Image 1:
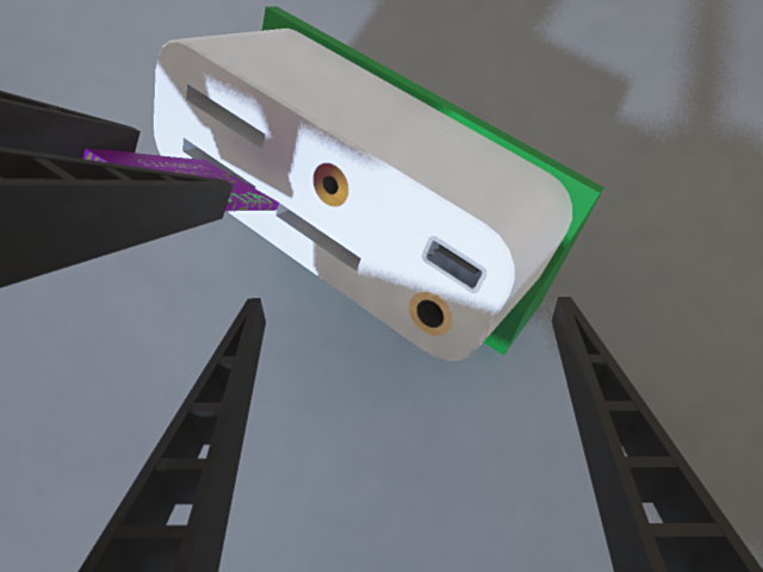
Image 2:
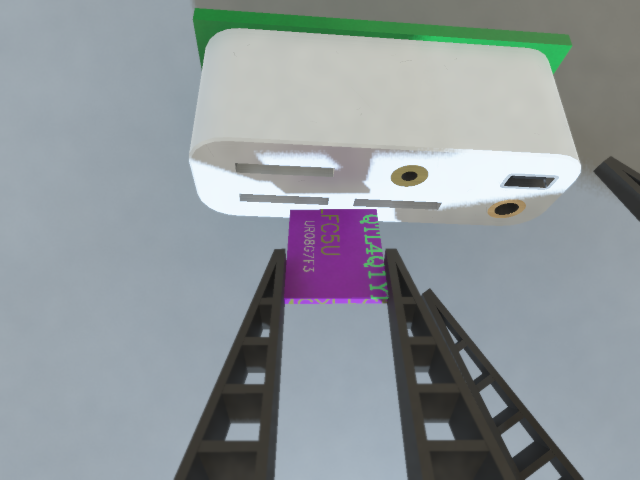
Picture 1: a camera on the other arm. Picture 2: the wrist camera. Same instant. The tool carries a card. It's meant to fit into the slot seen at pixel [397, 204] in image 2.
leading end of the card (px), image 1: (240, 184)
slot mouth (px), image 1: (316, 236)
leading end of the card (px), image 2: (333, 211)
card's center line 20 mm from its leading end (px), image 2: (335, 263)
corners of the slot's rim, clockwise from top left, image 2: (354, 198), (442, 202), (438, 209), (352, 206)
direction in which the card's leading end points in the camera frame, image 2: [0.00, -0.69, 0.72]
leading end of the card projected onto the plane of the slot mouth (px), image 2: (332, 191)
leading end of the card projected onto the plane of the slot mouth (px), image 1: (260, 177)
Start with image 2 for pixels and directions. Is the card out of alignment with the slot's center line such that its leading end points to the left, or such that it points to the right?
left
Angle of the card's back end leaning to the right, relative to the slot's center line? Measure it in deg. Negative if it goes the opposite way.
2
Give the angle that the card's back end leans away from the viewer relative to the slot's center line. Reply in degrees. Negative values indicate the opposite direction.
-19
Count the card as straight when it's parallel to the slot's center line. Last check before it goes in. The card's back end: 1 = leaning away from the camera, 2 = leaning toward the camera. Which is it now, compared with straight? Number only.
2
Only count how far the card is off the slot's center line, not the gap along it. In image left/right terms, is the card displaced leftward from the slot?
Yes
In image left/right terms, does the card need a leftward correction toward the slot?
No
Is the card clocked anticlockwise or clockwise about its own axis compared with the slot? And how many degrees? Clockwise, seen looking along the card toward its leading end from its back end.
5° anticlockwise
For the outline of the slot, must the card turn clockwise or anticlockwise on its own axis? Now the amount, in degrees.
5° clockwise
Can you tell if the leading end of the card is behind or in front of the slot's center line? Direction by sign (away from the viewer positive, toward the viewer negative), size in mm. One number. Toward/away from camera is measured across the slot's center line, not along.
-9.0
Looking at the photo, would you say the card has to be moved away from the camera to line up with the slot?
Yes
